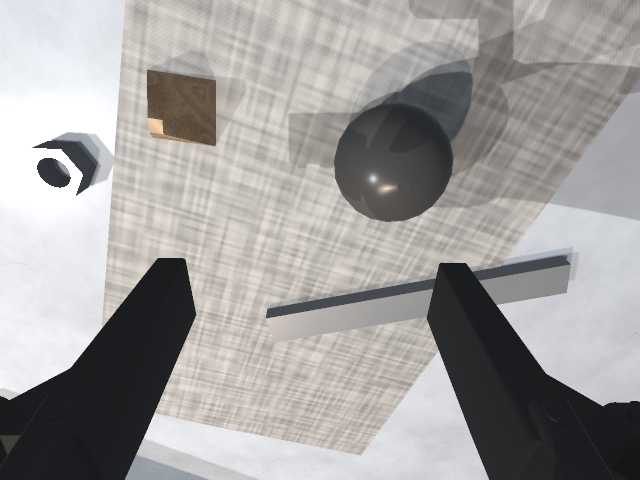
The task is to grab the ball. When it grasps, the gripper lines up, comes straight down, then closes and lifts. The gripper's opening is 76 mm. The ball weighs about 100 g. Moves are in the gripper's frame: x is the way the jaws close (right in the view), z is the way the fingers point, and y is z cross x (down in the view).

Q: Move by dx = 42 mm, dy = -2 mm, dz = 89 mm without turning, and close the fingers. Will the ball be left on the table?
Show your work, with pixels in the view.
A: Open fingertips: (323, 180) and (466, 183)
Their height above the table: 63 mm
Way in: clear.
The fingers overlap it by 6 mm from their tips.
They meet a corner or a slope.
That's too steep for friction to hold.
Answer: Yes
